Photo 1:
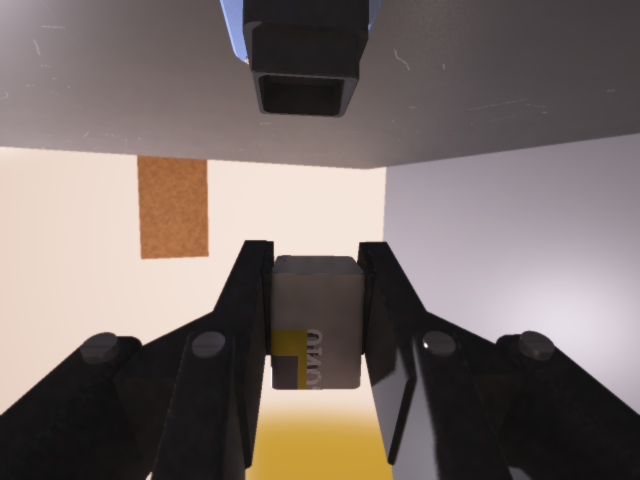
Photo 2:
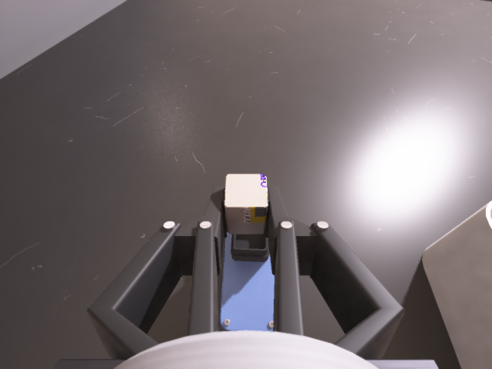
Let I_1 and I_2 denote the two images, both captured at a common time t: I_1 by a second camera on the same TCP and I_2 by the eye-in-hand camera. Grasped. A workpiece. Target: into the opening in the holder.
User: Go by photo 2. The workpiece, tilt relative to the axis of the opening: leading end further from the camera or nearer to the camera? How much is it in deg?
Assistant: nearer, 10°

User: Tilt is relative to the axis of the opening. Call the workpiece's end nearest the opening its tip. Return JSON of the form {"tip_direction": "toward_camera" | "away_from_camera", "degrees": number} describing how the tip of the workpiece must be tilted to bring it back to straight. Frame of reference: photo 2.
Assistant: {"tip_direction": "away_from_camera", "degrees": 10}

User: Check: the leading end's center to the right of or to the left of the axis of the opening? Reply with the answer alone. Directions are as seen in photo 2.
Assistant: left

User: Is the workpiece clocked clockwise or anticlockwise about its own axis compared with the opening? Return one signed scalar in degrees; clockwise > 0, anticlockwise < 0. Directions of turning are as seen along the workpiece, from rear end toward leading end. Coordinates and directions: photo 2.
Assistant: -2

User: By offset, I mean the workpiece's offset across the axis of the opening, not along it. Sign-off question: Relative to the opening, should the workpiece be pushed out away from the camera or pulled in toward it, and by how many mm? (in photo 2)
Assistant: Out away from the camera, 5 mm

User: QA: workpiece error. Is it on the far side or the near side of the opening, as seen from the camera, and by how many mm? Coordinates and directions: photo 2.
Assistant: Near side, 5 mm
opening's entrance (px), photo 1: (303,98)
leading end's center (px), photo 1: (316,263)
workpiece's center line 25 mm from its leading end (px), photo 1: (314,361)
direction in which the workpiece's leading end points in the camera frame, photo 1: [0.02, -0.99, -0.14]
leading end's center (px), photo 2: (245,217)
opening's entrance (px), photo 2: (250,233)
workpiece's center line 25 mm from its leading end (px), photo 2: (246,191)
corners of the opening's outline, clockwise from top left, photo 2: (236,218), (266,219), (266,249), (234,247)
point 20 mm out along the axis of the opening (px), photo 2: (251,223)
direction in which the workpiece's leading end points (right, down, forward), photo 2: [0.00, 0.62, 0.79]
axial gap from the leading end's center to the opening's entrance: 42 mm
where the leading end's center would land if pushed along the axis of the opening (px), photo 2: (245,239)
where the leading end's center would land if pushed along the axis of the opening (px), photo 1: (318,90)

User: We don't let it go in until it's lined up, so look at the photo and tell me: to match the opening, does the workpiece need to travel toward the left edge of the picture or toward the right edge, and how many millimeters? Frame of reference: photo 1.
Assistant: Toward the left edge, 4 mm
